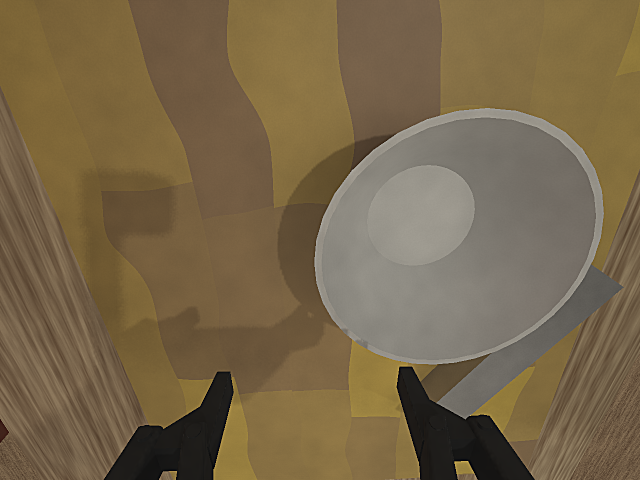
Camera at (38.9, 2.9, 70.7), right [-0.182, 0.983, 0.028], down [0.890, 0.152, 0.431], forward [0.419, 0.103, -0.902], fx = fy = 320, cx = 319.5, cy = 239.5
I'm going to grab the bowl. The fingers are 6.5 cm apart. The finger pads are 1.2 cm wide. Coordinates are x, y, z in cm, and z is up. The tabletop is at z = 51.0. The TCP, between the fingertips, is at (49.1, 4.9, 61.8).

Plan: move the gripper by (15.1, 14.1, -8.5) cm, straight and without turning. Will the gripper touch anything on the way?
No.

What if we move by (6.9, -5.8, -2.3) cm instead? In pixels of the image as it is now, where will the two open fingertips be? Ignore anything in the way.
(121, 426) and (246, 422)

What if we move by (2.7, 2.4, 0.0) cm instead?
(283, 432) and (431, 427)
